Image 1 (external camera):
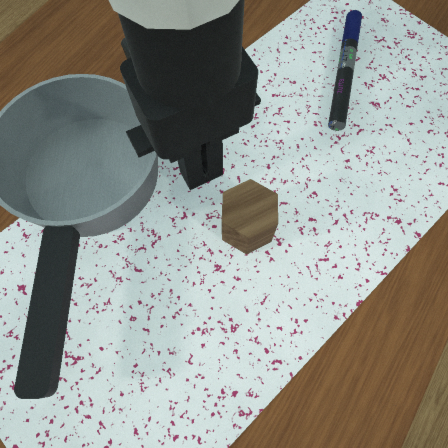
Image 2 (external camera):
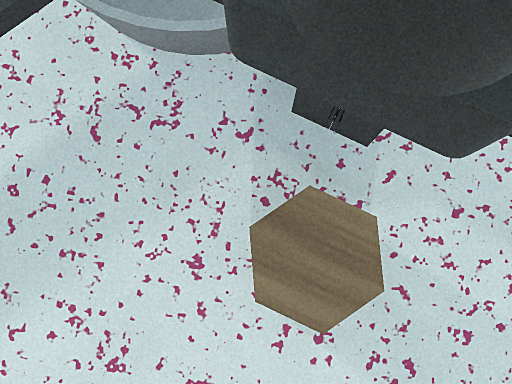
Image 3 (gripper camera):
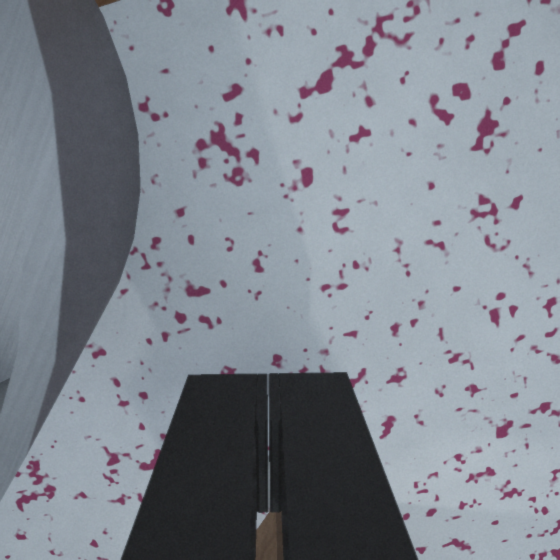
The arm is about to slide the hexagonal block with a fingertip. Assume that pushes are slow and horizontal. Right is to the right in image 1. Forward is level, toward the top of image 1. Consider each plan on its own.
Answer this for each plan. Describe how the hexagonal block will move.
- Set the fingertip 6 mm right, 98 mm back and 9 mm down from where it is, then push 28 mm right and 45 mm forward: It slides along with almost no turn.
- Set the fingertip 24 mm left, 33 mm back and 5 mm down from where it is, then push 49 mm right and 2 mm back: It slides, and turns clockwise by about 30° (seen from above).
